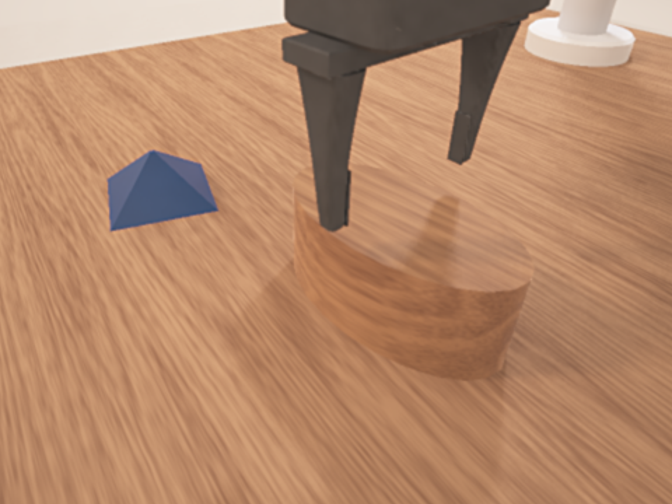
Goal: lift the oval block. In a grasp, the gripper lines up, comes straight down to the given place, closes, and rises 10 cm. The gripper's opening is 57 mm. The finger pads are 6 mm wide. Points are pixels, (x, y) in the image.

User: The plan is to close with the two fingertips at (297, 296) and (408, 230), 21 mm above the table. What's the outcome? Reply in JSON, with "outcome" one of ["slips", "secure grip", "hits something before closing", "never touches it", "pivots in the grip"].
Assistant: {"outcome": "hits something before closing"}
